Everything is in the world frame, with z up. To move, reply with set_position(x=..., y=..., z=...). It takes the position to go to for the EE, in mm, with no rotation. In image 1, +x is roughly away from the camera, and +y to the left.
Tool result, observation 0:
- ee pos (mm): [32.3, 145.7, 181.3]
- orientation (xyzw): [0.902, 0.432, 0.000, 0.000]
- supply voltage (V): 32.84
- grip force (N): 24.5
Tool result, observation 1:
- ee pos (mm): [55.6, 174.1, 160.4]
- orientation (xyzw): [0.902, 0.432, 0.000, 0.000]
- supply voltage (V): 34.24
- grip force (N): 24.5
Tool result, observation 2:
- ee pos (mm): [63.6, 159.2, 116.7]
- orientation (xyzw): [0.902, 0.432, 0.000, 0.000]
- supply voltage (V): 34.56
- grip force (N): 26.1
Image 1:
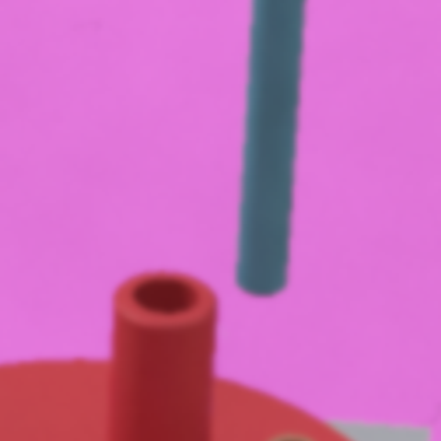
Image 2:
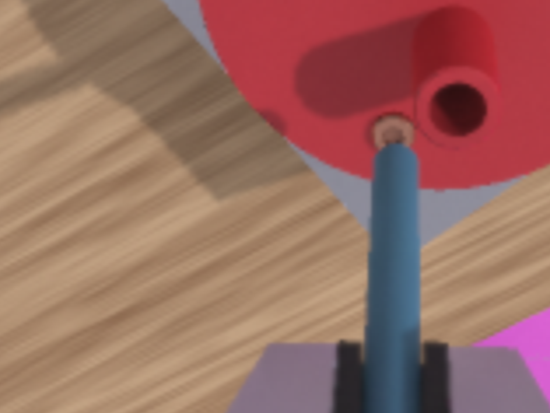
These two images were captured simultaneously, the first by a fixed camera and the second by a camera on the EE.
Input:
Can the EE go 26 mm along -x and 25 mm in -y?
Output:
set_position(x=37.6, y=134.2, z=116.7)
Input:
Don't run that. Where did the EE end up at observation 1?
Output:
[55.6, 174.1, 160.4]
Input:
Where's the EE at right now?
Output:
[63.6, 159.2, 116.7]
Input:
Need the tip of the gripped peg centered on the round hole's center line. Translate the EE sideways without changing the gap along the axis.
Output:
set_position(x=63.4, y=168.3, z=116.7)
